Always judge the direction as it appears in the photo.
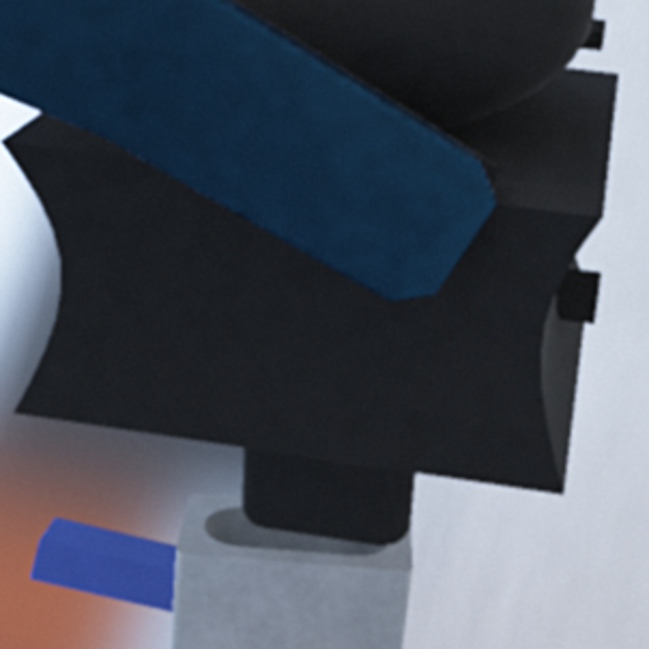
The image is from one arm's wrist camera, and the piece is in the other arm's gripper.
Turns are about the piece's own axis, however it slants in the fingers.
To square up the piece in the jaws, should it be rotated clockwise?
No
